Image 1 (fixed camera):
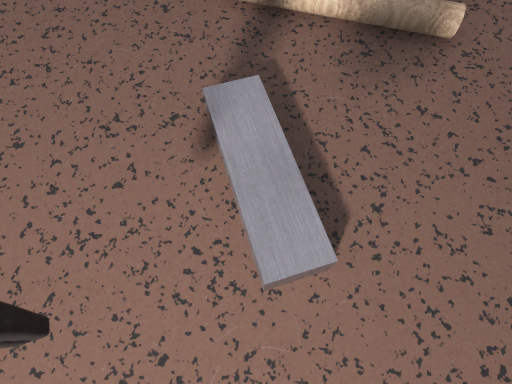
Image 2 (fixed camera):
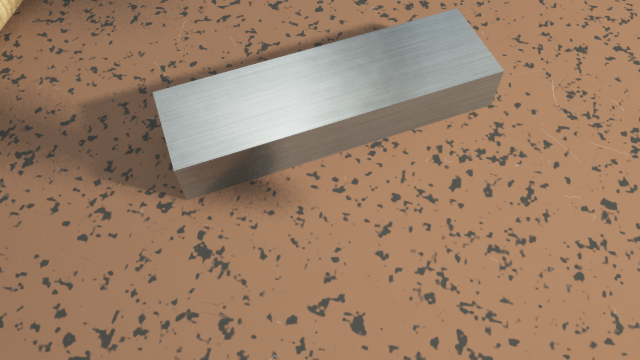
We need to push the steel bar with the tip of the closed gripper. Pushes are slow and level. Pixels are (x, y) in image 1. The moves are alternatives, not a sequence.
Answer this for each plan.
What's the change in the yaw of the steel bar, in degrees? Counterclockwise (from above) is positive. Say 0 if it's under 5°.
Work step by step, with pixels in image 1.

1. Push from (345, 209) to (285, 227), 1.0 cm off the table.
Center of mass: (260, 171)
Looking along the push, its line passes 3.8 cm left of the center of mass.
Pushing on the left turns it clockwise.
Answer: -17

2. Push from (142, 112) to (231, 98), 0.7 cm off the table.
Center of mass: (260, 171)
Looking along the push, its line passes 6.3 cm left of the center of mass.
Pushing on the left turns it clockwise.
Answer: -16

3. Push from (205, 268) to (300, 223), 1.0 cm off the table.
Center of mass: (260, 171)
Looking along the push, its line passes 3.9 cm right of the center of mass.
Pushing on the right turns it counterclockwise.
Answer: 26

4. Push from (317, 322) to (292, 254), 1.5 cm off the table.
Center of mass: (260, 171)
The line of the push goes through the center of mass.
That leaves almost no lever to turn it.
Answer: 0

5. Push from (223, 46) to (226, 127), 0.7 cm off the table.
Center of mass: (260, 171)
Looking along the push, its line passes 2.0 cm right of the center of mass.
Pushing on the right turns it counterclockwise.
Answer: 6

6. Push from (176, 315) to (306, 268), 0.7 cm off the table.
Center of mass: (260, 171)
Looking along the push, its line passes 6.2 cm right of the center of mass.
Pushing on the right turns it counterclockwise.
Answer: 20
